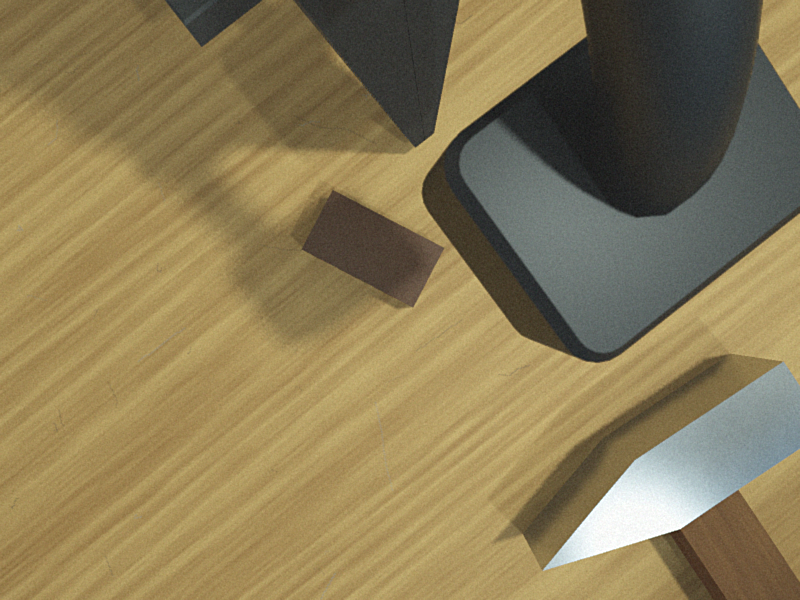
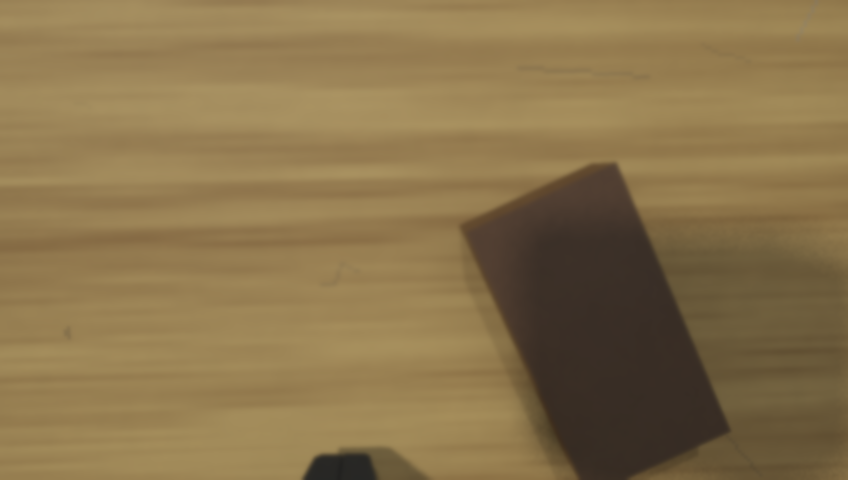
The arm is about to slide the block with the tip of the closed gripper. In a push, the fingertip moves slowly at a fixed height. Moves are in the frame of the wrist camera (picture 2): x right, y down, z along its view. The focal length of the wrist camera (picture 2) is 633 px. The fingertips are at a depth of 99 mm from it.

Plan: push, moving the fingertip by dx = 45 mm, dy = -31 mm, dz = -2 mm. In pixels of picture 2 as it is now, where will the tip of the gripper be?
(633, 267)

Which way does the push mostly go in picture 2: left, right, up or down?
right

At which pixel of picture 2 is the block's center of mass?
(589, 324)

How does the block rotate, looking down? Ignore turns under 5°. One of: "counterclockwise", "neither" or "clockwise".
clockwise

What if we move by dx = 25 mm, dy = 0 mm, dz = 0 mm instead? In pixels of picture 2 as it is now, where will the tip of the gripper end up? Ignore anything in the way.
(504, 466)

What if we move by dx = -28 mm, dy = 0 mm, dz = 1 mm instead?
(166, 464)

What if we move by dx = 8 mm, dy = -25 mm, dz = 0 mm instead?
(394, 304)
